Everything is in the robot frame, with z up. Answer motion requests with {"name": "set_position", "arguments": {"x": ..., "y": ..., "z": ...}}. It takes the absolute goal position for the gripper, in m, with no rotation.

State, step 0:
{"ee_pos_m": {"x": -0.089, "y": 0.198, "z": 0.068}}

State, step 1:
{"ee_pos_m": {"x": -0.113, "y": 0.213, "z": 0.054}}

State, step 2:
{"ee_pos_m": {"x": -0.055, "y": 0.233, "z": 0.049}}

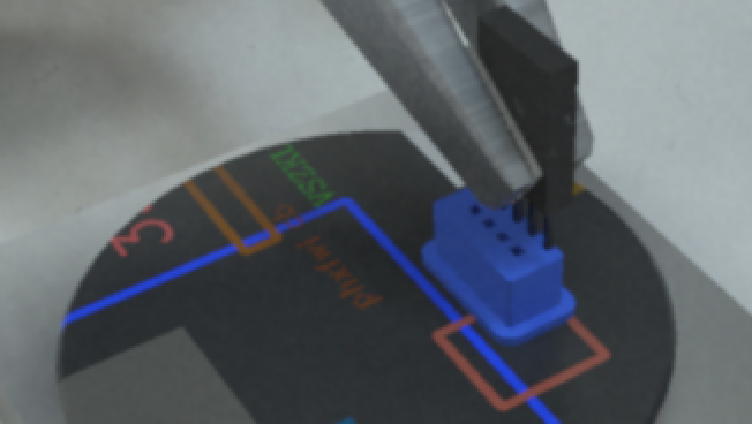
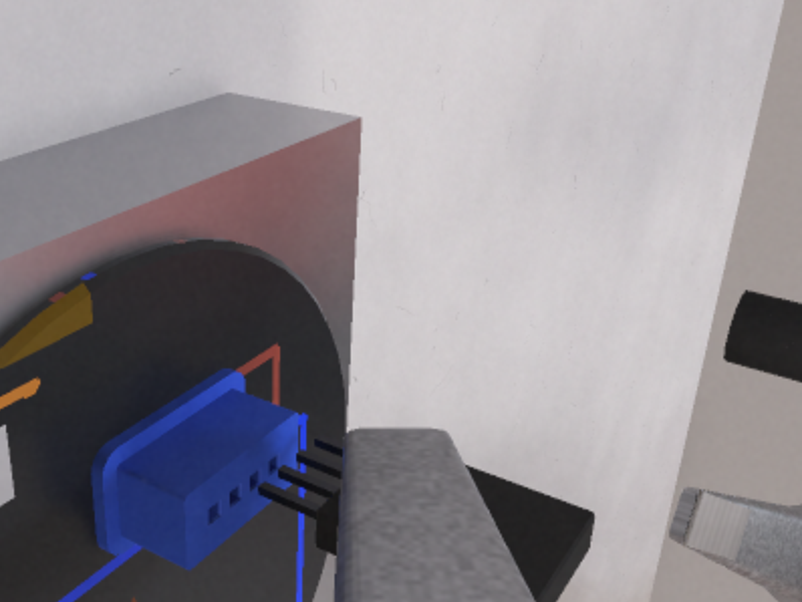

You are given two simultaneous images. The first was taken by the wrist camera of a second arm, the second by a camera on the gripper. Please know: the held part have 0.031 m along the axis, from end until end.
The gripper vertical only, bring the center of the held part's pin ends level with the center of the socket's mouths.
{"name": "set_position", "arguments": {"x": -0.055, "y": 0.233, "z": 0.046}}

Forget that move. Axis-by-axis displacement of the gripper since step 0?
{"x": 0.034, "y": 0.035, "z": -0.019}

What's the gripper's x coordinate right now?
-0.055
